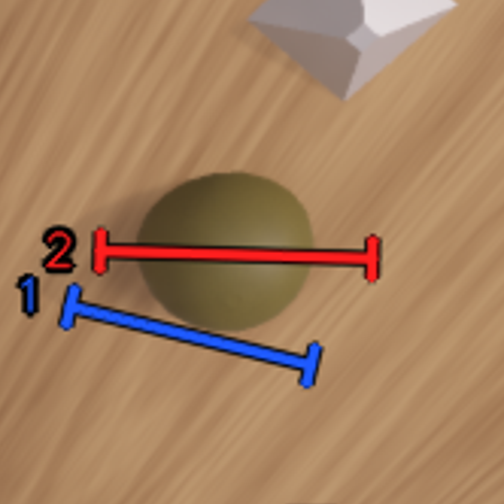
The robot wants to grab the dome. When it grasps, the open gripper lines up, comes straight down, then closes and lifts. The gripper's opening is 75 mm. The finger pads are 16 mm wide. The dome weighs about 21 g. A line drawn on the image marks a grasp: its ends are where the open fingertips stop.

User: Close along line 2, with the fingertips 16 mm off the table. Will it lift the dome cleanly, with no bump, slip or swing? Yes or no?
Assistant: No
